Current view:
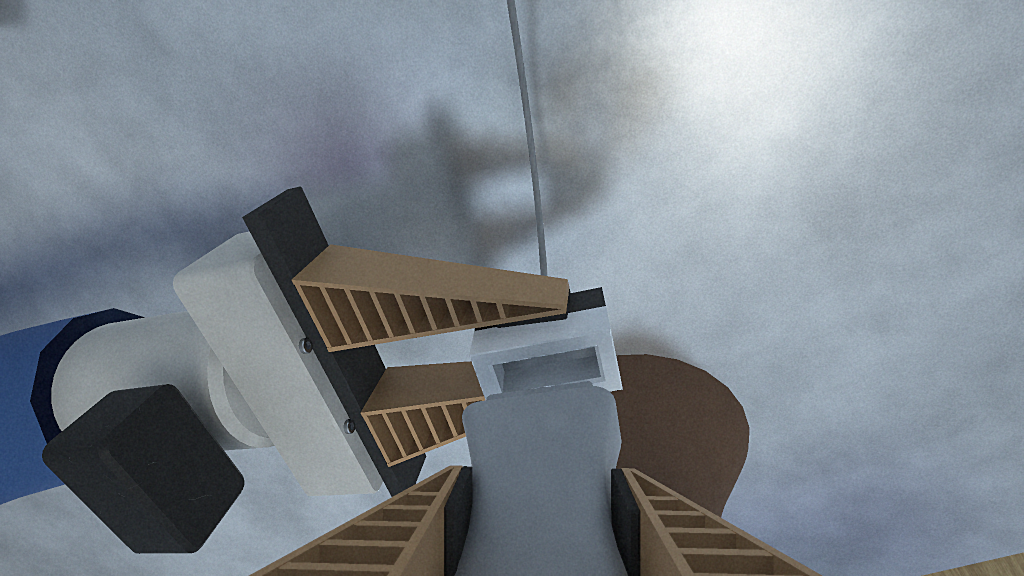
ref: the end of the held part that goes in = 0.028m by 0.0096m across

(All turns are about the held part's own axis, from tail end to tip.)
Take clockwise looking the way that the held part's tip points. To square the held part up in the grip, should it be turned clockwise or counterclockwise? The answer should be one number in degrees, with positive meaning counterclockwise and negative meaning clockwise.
-10
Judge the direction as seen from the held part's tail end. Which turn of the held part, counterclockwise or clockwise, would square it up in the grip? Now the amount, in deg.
Clockwise, 10°
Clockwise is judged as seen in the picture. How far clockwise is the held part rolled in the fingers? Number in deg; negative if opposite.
-10
